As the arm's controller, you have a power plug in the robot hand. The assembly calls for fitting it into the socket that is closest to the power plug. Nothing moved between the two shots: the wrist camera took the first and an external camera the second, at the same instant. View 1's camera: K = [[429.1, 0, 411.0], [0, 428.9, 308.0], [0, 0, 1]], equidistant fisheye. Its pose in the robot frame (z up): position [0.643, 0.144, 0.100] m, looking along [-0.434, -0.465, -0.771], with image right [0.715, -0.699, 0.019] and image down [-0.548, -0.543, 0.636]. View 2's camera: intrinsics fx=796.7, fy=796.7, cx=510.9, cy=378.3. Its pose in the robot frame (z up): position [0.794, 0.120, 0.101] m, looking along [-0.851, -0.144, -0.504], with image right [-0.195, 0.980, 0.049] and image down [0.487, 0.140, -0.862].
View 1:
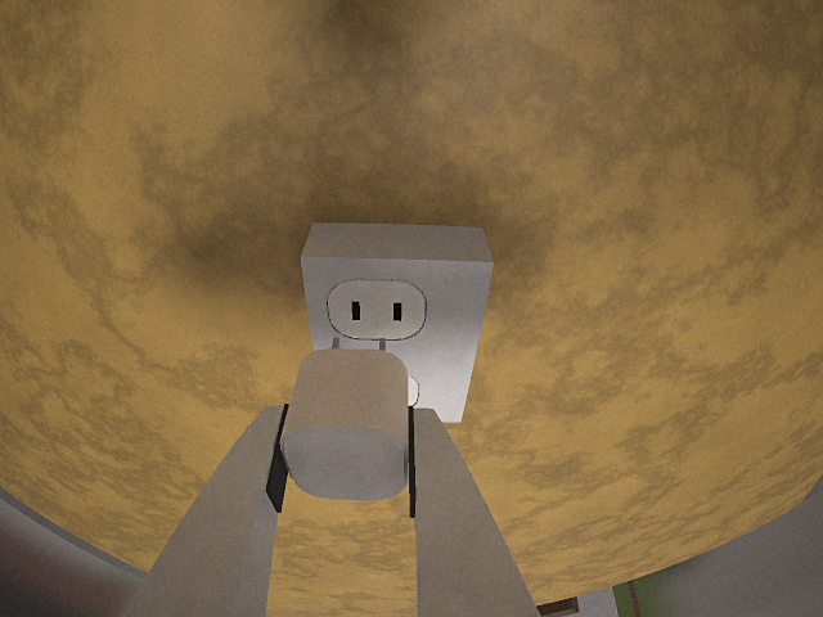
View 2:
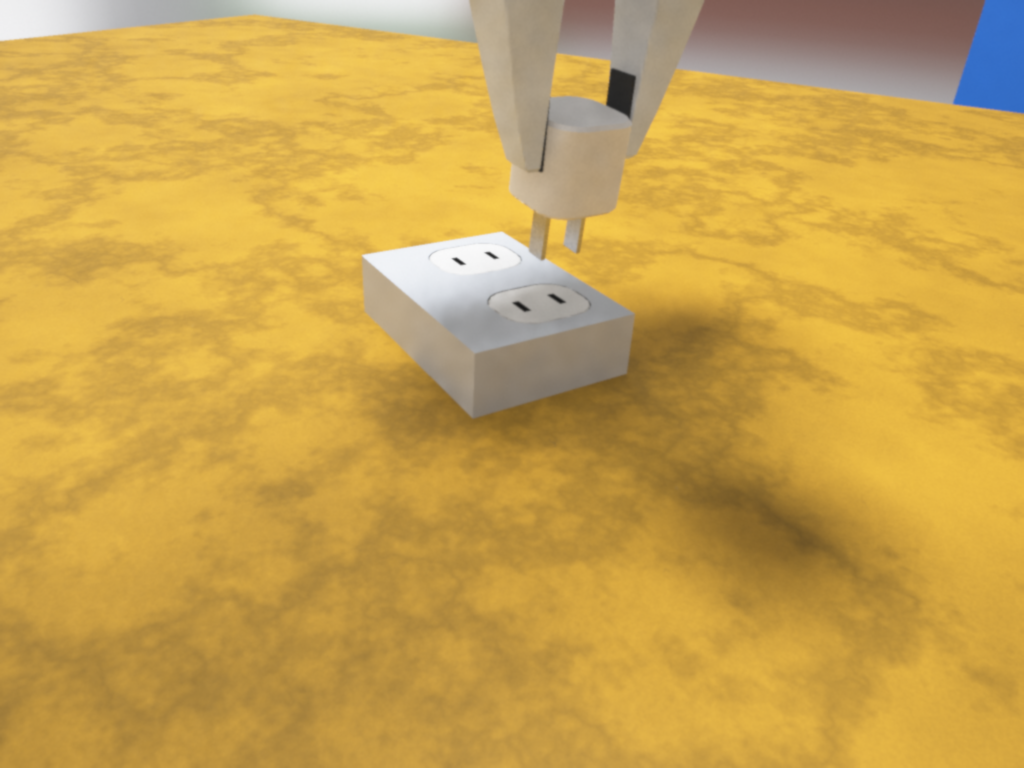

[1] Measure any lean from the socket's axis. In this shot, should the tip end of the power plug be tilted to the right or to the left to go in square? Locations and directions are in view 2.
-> It should be tilted to the right.

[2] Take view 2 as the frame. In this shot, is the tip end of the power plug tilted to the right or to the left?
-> It's tilted to the left.

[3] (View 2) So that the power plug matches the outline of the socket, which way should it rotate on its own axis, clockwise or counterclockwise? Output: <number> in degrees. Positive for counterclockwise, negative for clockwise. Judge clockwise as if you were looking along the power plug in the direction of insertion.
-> -2

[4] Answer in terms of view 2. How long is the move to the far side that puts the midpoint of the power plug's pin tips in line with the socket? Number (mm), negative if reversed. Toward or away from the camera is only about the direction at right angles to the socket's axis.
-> -2.2

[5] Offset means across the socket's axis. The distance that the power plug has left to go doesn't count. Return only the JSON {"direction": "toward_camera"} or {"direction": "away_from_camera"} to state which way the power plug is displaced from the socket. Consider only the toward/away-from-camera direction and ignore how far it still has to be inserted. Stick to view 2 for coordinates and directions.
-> {"direction": "away_from_camera"}

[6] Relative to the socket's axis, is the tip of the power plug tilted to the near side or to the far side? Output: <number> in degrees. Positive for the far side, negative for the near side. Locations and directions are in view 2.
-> 4

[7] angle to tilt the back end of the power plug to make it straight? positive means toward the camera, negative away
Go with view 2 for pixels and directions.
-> -4°
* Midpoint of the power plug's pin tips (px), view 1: (360,345)
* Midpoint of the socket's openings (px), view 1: (376,311)
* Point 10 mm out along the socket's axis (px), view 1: (375,333)
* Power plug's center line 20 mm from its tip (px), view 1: (353,398)
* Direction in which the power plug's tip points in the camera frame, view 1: [-0.01, -0.56, 0.83]
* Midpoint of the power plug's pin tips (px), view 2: (554,253)
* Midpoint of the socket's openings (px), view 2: (539,302)
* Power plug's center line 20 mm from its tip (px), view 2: (563,187)
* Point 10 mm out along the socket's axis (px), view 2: (541,271)
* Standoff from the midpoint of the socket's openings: 15.1 mm
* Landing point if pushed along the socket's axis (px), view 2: (550,300)
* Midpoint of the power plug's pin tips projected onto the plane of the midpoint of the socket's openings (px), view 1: (363,310)
